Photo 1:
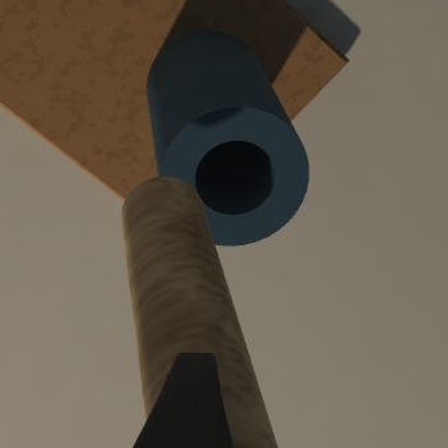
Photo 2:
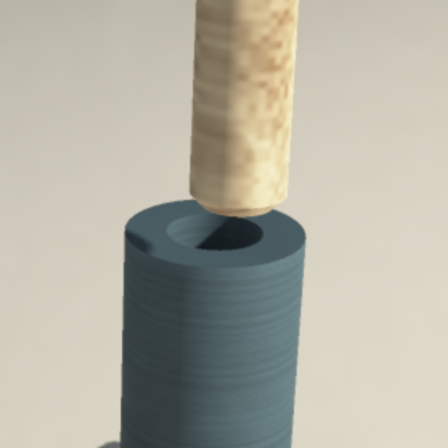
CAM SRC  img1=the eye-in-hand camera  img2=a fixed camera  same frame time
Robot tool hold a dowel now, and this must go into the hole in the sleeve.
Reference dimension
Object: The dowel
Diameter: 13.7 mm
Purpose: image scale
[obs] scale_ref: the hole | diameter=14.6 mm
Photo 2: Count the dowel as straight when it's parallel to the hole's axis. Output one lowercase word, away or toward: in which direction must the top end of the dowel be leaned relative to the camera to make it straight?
toward

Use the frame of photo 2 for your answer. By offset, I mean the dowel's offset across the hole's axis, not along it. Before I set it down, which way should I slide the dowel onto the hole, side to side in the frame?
Left

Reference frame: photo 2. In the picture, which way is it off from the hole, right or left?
right

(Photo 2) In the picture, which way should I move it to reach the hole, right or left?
left

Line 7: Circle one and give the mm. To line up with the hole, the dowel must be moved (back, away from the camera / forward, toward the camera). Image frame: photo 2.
Back, away from the camera, 13.5 mm

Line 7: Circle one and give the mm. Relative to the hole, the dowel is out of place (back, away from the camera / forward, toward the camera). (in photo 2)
Forward, toward the camera, 13.5 mm

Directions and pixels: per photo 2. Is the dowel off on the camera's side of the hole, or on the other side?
the camera's side
